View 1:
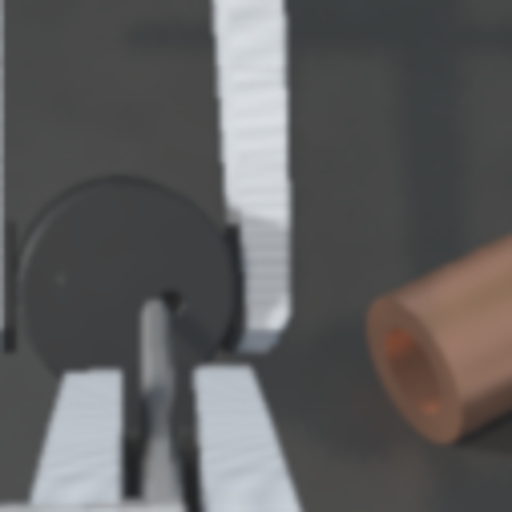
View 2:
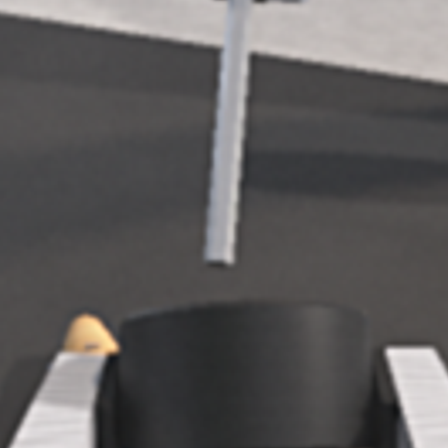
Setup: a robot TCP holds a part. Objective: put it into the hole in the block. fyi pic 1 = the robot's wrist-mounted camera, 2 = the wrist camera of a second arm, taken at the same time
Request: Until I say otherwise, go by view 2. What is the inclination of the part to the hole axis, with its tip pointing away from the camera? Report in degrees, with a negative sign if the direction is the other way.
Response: -6
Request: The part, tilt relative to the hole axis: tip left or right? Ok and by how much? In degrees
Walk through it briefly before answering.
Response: Tip at (218, 264)
30 mm back along its center line: (236, 42)
If it were straight, that would be at (212, 31)
The difference has a component of 24.8 px right
At about 7.79 px/mm, that's 24.8 / 7.79 = 3.2 mm
Its rear end leans asin(3.2 / 30) = 6° that way, so its tip points left
Final answer: 6° left
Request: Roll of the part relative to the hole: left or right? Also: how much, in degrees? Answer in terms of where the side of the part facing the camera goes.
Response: Unclear from this view: probably between 10° left and 29° right. A closer look or another angle would help.
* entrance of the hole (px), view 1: (171, 302)
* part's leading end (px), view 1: (155, 310)
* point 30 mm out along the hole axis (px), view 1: (203, 337)
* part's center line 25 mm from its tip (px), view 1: (157, 364)
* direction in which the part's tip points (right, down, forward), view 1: [-0.02, -0.24, 0.97]
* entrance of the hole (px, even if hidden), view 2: (195, 321)
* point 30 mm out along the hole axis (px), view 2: (190, 84)
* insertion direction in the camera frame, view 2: [0.03, 0.98, -0.17]
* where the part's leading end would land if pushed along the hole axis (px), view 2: (219, 321)
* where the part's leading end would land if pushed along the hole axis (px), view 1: (150, 303)
